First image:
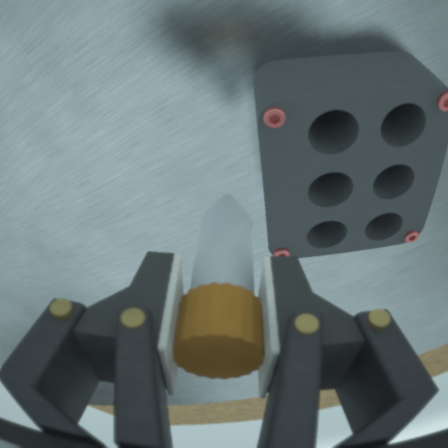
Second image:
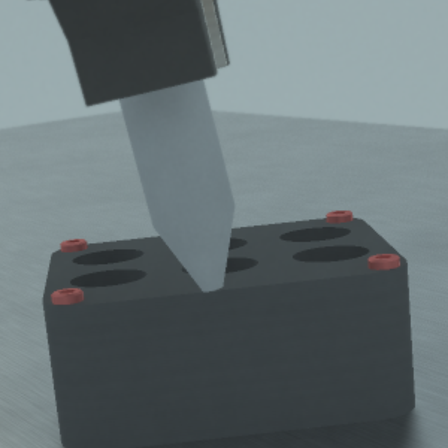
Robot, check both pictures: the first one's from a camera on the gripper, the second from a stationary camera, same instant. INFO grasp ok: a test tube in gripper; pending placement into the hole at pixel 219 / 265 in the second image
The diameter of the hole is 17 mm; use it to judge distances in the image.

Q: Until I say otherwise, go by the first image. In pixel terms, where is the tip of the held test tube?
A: (227, 198)
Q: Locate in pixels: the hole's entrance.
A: (330, 190)
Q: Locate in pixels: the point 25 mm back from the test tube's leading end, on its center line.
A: (224, 247)
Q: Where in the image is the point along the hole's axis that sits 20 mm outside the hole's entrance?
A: (342, 231)
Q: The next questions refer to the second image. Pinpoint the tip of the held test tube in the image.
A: (212, 288)
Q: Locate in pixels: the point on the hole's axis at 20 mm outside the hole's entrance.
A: (211, 175)
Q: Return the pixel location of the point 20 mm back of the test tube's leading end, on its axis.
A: (186, 188)
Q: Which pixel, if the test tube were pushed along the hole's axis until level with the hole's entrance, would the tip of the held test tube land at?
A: (214, 305)
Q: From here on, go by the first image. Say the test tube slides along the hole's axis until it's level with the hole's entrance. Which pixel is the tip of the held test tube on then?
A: (227, 192)
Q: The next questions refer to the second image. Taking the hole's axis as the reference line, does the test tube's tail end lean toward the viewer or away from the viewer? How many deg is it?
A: 0°
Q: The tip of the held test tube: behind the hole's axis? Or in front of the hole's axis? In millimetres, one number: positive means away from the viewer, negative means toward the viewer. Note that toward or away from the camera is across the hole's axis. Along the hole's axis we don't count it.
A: -37
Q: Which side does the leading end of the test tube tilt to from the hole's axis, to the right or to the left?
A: right
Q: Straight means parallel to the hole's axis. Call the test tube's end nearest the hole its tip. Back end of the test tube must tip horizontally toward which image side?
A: Right
